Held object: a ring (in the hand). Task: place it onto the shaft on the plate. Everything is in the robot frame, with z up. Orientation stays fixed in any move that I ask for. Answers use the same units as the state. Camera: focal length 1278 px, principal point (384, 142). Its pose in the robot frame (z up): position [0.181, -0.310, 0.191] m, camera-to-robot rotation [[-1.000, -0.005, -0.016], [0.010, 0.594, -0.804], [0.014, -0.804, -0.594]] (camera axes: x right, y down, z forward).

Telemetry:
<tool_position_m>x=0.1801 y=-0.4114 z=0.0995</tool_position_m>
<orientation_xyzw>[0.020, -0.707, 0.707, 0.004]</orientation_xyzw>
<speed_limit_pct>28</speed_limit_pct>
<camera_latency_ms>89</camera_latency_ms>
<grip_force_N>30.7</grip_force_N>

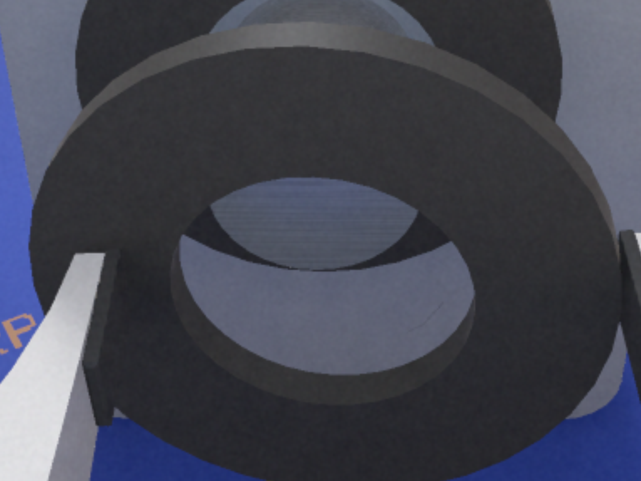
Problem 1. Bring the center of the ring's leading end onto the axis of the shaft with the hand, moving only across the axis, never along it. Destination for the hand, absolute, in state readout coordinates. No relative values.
x=0.1819 y=-0.4114 z=0.1002
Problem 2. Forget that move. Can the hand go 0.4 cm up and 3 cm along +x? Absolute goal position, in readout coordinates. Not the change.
x=0.2101 y=-0.4114 z=0.1035
